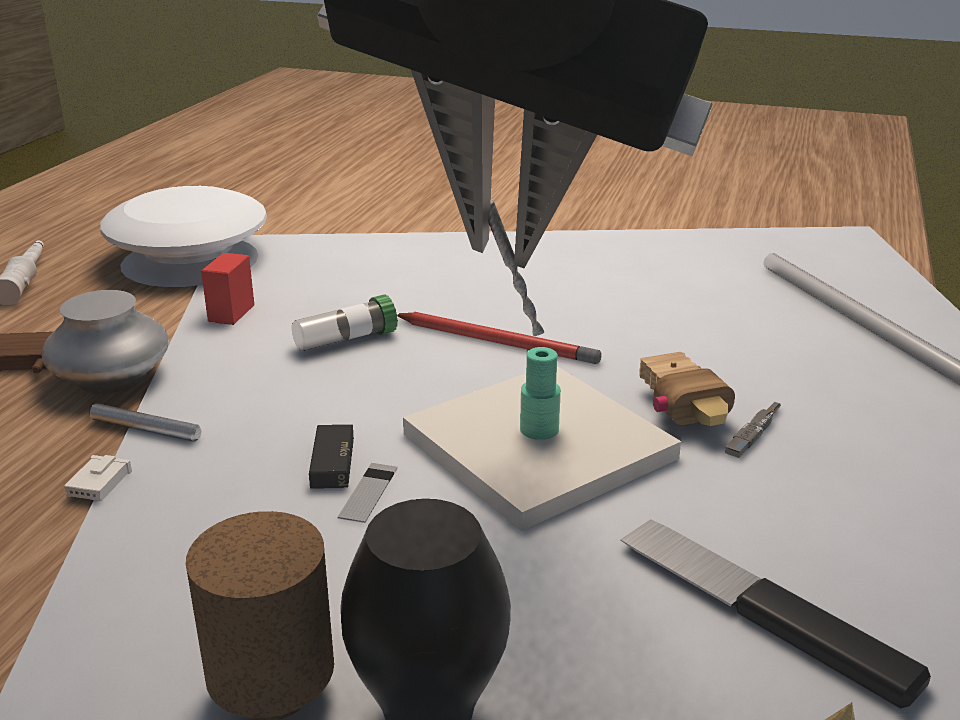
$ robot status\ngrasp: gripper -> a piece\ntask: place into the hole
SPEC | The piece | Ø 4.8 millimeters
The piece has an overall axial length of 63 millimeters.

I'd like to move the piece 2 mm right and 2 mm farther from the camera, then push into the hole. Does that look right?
Not yet. Tilt the piece's tail end 19° right and 9° farther from the camera, pivoting on its lower end. Then make that move, and slide it straight in.
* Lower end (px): (538, 333)
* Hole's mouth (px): (542, 353)
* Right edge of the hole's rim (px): (548, 353)
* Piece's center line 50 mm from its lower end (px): (498, 230)
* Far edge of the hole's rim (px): (542, 350)
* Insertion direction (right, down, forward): [0.00, 0.88, 0.47]
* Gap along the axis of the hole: 10 mm
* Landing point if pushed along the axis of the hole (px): (538, 355)
